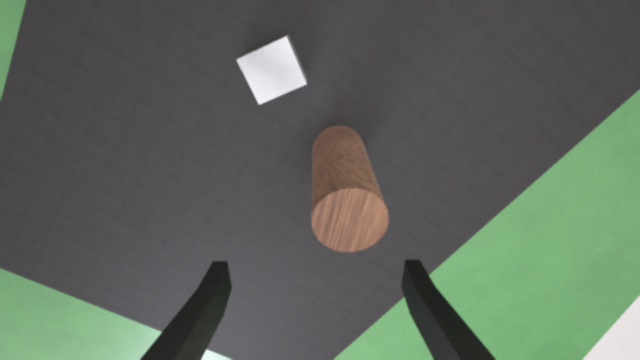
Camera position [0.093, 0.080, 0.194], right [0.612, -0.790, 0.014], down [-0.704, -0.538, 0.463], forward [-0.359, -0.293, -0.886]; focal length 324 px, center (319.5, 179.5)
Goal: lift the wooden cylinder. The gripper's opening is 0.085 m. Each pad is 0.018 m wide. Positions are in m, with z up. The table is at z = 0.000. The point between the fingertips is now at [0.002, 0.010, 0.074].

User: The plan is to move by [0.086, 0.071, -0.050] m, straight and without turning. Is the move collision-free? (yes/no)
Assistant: yes

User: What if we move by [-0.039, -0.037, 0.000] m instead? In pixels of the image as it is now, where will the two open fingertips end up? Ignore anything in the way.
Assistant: [251, 345] and [400, 343]

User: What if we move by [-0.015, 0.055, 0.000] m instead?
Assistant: [108, 241] and [294, 239]

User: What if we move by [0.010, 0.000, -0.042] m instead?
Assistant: [255, 214] and [398, 212]

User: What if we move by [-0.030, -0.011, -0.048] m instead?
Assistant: [237, 257] and [365, 256]
